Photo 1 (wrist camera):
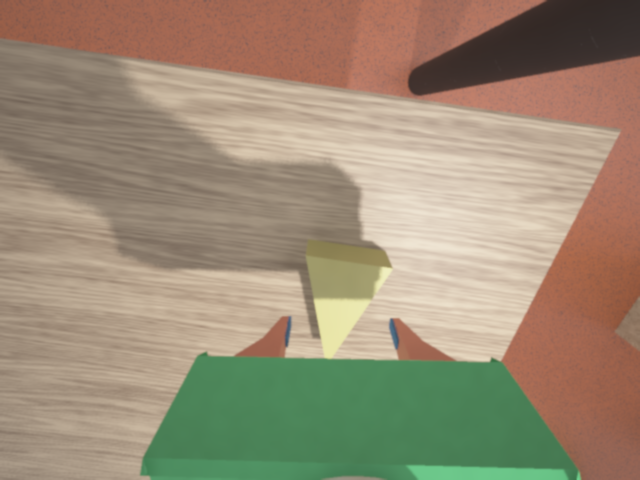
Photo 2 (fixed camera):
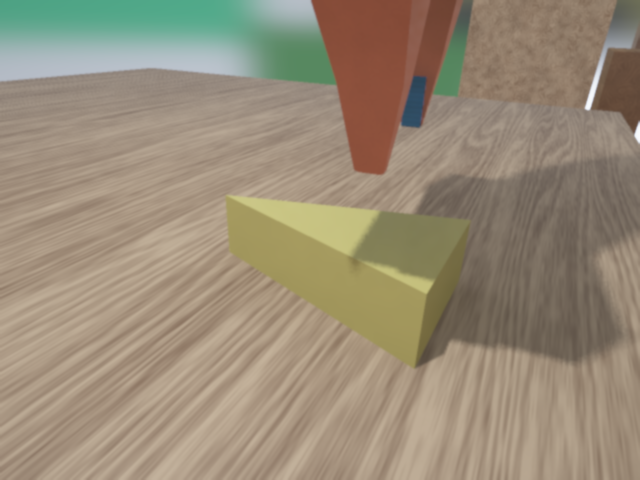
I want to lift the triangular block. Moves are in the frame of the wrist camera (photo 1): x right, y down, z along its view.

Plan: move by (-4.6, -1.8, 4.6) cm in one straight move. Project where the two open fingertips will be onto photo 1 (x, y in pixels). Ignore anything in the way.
(237, 280) and (314, 281)

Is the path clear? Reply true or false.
false

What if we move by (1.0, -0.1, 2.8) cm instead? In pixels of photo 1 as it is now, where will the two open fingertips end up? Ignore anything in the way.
(309, 308) and (394, 309)

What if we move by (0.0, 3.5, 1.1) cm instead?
(293, 369) and (385, 371)
